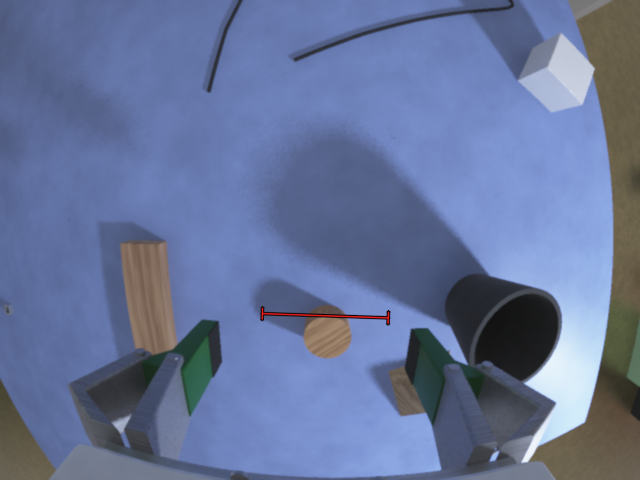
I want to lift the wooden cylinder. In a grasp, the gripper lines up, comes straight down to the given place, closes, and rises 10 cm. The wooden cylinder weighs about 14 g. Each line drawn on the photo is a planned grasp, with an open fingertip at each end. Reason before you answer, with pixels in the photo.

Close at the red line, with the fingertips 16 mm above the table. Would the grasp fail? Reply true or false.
Open fingertips: (262, 313) and (388, 317)
Way in: clear.
The fingers overlap it by 7 mm from their tips.
Width at the pads: 34 mm
Once gripped, the pads press on it about 10° from head-on.
Weight: about 14 g
Center of mass: (327, 331), 11 mm horizontally from the middle of where it's gripped
The pads can hold that.
Answer: false
